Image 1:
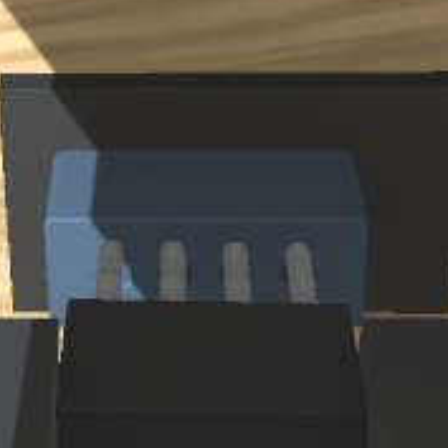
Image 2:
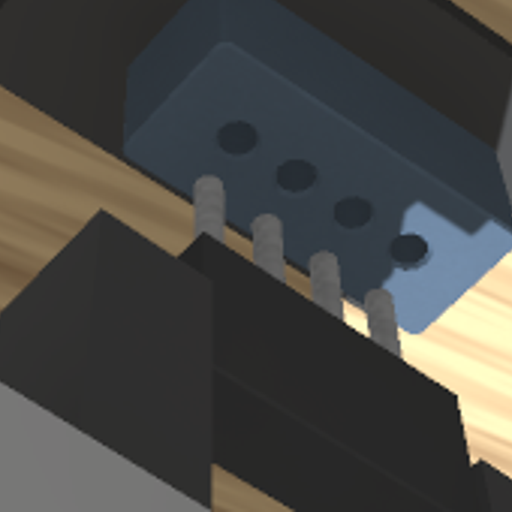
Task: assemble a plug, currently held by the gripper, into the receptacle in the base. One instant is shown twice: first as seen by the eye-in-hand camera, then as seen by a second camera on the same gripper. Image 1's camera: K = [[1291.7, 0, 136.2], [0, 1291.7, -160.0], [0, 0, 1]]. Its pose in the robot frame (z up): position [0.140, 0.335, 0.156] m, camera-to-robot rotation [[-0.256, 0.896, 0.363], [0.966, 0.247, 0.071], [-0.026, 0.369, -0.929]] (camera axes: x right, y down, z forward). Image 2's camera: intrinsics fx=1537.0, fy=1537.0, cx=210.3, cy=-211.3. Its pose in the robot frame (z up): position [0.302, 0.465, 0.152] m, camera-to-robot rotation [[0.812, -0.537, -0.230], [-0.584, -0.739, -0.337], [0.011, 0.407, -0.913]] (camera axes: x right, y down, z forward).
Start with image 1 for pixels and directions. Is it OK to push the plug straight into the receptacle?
No. Shift the plug 5.6 mm further from the camera. Then guide it straight in.
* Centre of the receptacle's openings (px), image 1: (205, 275)
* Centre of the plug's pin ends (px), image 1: (204, 251)
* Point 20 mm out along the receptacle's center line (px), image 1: (209, 391)
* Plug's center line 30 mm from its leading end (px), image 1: (210, 437)
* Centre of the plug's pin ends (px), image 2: (295, 244)
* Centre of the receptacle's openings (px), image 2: (325, 197)
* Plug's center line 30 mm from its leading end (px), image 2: (315, 472)
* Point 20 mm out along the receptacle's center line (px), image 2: (341, 334)
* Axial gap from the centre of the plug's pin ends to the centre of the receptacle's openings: 2.1 mm
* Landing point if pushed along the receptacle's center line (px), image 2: (293, 231)
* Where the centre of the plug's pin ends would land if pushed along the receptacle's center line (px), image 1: (203, 241)
